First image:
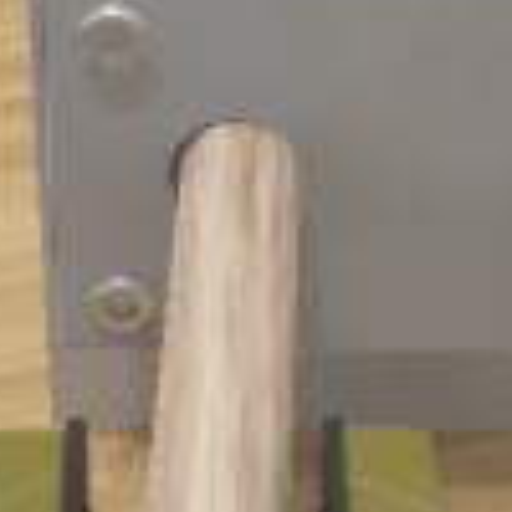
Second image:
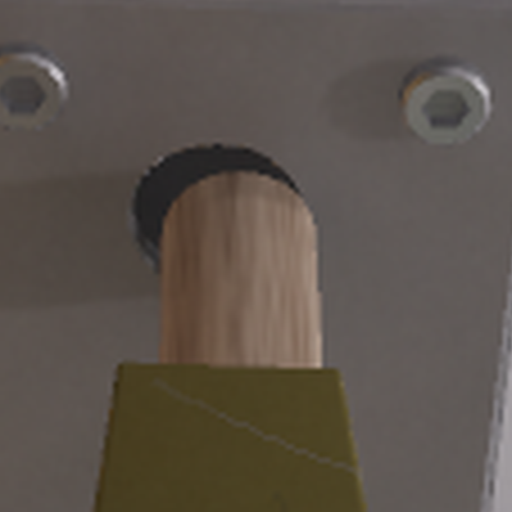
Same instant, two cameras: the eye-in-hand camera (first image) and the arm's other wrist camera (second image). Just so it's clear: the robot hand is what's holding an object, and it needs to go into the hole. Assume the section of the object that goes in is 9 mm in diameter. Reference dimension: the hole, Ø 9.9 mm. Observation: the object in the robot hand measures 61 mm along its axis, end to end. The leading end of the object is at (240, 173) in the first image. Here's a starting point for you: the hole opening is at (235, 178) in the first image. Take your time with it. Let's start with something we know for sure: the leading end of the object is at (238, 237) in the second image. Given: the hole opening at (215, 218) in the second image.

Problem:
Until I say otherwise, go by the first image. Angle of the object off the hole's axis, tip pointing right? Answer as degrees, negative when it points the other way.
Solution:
2

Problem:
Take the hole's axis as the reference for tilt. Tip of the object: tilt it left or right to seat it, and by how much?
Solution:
Left by 2°

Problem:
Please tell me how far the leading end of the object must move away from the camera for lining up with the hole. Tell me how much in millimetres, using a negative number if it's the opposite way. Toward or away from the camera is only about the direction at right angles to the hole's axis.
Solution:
1.4

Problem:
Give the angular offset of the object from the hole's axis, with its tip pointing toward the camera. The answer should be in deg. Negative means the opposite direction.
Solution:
0

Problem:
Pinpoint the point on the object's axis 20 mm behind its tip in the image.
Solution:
(229, 332)

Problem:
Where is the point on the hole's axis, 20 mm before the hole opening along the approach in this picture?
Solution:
(231, 337)

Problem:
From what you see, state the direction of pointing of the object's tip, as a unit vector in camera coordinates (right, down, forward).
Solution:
[0.05, -0.66, 0.75]

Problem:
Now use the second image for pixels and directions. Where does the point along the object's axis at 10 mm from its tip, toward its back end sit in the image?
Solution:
(240, 330)

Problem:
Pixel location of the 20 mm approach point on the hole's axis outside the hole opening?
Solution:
(215, 420)

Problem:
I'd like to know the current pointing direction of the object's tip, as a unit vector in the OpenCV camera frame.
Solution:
[0.00, -0.63, 0.78]

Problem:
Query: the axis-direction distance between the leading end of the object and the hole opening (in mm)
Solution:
1.3

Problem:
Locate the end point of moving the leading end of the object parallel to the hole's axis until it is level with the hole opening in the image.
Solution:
(238, 225)

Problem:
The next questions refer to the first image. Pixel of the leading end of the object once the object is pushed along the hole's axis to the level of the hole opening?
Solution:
(241, 163)

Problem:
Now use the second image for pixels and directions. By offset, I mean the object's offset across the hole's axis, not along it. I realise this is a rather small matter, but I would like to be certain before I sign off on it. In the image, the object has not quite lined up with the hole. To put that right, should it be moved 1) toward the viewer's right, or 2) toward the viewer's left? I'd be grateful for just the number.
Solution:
2

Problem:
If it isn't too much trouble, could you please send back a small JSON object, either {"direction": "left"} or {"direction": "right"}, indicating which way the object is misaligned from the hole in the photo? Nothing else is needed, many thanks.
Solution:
{"direction": "right"}
